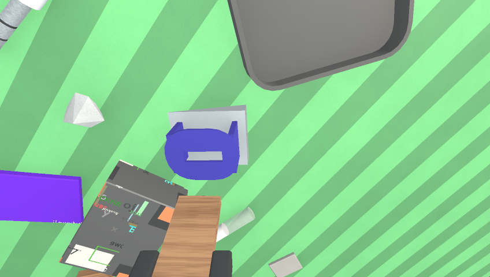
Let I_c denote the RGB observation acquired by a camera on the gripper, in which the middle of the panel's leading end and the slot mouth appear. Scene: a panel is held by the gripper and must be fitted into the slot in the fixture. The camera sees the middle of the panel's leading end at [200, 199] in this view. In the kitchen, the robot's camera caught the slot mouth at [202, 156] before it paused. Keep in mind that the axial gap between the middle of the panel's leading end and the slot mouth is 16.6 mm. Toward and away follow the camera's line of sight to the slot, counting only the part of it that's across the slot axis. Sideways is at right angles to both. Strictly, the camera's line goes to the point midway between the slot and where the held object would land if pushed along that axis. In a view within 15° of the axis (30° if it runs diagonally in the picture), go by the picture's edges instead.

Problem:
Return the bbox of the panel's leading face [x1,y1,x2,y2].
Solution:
[179, 195, 221, 203]

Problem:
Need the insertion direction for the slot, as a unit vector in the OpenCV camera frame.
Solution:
[0.06, -0.44, 0.89]

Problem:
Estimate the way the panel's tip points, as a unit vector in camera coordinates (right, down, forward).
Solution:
[0.02, -0.56, 0.83]

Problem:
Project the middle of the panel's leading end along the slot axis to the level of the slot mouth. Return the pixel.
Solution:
[207, 179]

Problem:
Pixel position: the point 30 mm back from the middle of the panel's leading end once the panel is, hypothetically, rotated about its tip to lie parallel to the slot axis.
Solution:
[181, 253]

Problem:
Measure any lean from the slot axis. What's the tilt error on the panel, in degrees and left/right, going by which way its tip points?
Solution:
5° left

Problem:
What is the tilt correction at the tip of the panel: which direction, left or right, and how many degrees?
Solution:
Right, 5°

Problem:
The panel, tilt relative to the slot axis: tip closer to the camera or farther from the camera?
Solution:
closer

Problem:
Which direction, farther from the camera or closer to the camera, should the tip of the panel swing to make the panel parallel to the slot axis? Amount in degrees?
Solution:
farther, 6°

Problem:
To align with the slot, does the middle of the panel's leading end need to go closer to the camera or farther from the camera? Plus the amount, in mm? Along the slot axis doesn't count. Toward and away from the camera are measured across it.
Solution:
closer, 13 mm

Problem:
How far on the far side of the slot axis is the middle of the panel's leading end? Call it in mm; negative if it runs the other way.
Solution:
13
